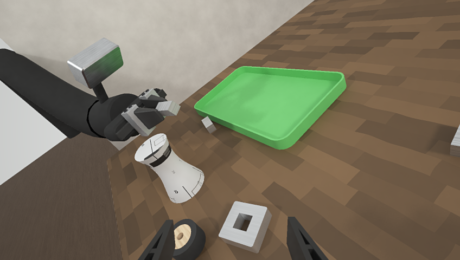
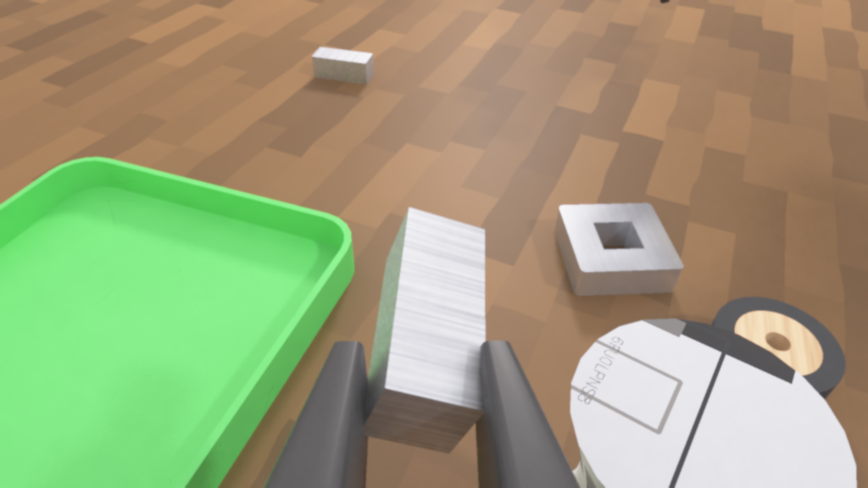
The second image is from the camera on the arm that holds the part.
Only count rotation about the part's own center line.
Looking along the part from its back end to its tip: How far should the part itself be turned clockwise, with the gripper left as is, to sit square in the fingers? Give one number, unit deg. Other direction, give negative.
-18
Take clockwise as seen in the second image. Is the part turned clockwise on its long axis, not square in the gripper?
Yes
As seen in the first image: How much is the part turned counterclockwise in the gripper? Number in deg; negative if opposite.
18
